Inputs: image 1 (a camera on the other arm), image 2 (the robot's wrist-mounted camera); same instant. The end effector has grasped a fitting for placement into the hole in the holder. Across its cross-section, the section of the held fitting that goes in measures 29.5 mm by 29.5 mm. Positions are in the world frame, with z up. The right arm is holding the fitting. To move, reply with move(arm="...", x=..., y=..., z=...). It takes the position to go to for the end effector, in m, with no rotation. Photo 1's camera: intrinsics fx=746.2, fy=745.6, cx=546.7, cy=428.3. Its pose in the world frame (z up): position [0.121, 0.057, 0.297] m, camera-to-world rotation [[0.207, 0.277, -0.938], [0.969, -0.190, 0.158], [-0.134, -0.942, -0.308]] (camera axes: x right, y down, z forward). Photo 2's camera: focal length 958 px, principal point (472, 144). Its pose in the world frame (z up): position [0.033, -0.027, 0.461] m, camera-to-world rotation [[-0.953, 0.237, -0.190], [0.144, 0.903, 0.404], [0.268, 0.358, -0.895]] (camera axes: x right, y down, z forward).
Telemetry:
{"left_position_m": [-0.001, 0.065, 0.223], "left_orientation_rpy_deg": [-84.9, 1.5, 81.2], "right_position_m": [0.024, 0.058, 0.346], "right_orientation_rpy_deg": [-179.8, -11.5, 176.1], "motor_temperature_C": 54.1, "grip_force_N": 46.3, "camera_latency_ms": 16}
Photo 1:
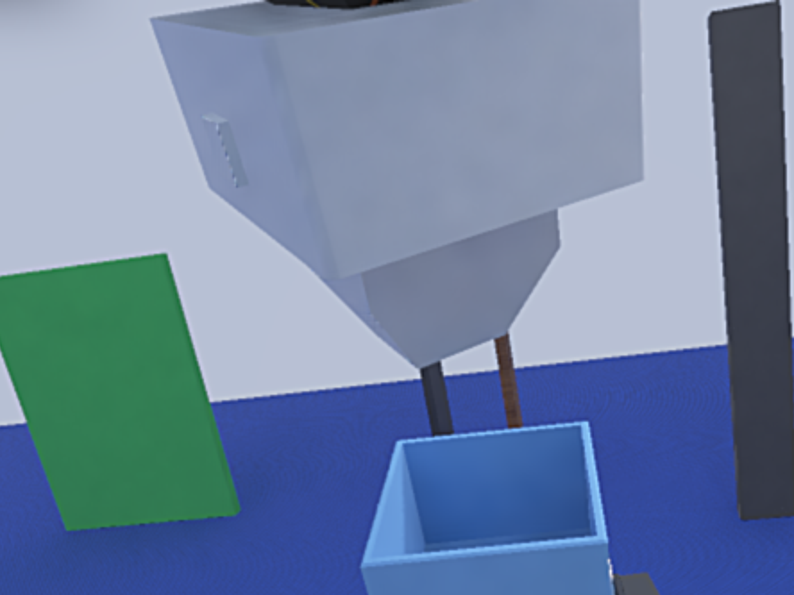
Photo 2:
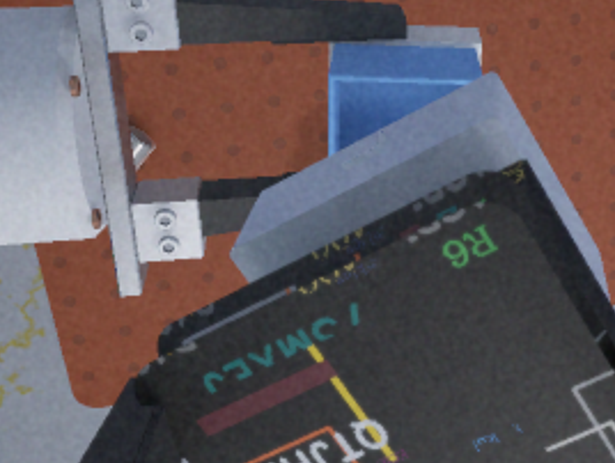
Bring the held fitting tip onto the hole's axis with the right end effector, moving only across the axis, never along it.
move(arm="right", x=0.032, y=0.061, z=0.344)
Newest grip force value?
46.3 N
